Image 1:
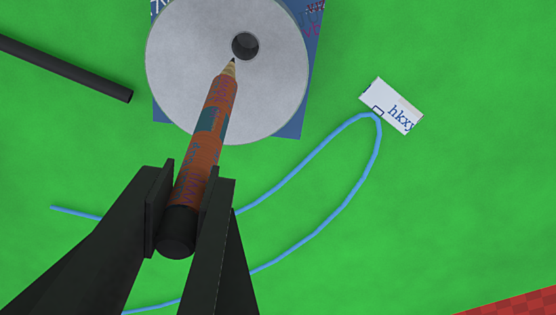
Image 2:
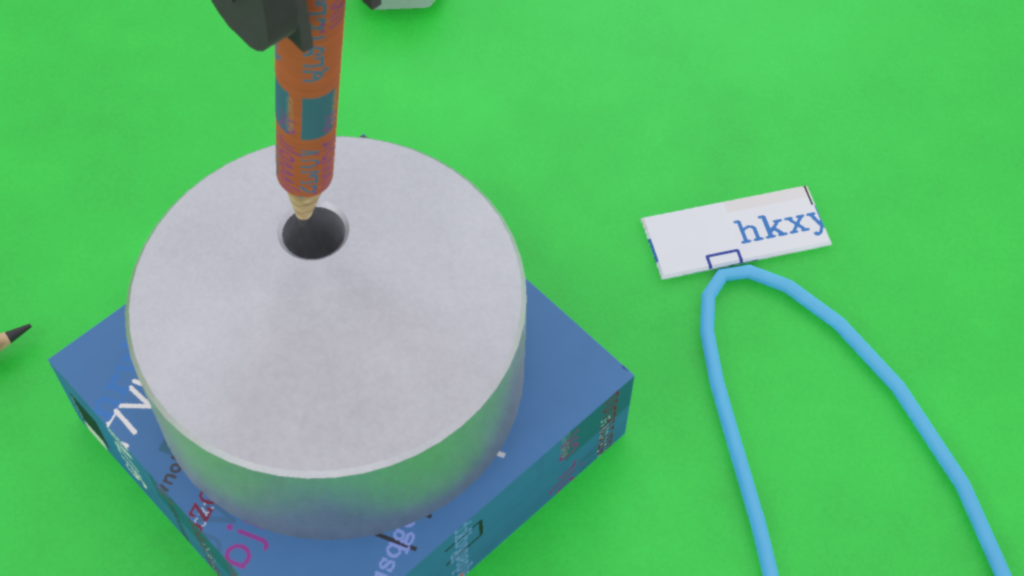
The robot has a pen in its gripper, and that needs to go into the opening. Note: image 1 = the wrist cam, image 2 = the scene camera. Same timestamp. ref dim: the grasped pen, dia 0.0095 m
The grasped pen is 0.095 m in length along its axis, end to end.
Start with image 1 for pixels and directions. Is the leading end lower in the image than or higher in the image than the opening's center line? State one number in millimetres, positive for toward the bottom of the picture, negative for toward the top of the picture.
+2.6
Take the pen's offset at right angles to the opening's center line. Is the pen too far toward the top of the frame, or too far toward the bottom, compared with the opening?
Too far toward the bottom
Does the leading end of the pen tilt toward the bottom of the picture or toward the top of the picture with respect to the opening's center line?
up
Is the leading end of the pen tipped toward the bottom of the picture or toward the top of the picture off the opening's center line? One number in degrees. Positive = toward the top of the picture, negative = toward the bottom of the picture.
+12
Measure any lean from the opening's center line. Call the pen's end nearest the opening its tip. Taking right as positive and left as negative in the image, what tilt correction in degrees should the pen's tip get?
-3°
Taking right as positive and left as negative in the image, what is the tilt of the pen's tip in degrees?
3°
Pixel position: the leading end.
(233, 58)
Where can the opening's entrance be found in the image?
(245, 47)
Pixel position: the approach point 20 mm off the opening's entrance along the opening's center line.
(241, 58)
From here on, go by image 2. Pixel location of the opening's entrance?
(313, 230)
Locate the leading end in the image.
(303, 224)
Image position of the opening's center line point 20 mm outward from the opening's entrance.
(301, 166)
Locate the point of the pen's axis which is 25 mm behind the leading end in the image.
(305, 164)
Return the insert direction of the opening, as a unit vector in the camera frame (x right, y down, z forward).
[-0.01, 0.52, 0.85]
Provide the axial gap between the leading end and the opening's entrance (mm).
9.0
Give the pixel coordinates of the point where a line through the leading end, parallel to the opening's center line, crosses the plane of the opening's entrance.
(308, 252)
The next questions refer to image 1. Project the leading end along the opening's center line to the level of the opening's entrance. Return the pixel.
(235, 53)
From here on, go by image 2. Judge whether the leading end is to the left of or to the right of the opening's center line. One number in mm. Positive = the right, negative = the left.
-1.6
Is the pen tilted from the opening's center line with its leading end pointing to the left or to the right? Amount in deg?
5° left
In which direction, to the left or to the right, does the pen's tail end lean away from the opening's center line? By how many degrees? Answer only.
5° right
